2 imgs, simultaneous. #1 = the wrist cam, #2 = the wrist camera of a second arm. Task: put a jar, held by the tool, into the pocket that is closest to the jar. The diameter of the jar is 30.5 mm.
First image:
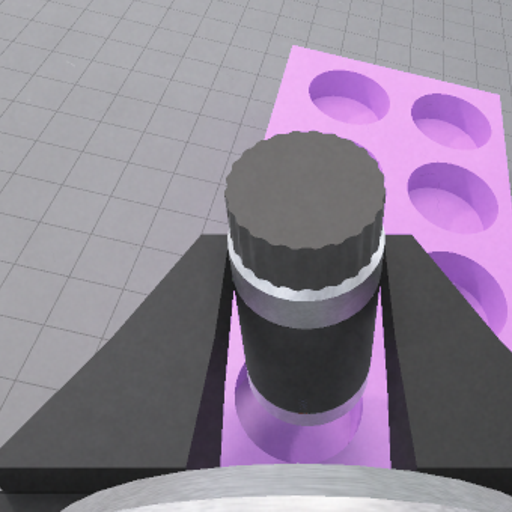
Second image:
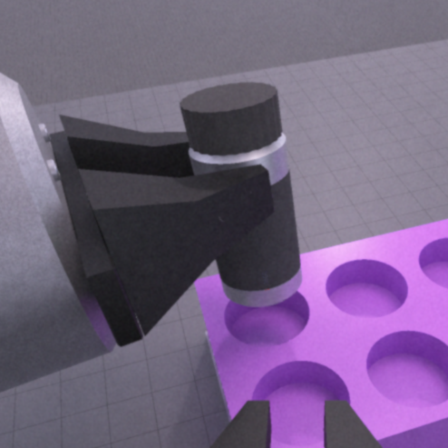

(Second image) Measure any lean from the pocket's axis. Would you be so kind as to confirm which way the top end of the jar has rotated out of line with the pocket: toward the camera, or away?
Away
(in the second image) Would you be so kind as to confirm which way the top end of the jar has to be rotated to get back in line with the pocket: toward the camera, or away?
Toward
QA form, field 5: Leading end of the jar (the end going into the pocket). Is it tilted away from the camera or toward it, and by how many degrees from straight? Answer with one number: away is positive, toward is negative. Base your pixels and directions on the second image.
-10°
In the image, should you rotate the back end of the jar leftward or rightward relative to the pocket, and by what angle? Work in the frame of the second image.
Rightward, 3°
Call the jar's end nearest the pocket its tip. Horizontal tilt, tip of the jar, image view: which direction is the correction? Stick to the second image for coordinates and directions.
Left
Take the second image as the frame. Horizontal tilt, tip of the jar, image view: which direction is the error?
Right
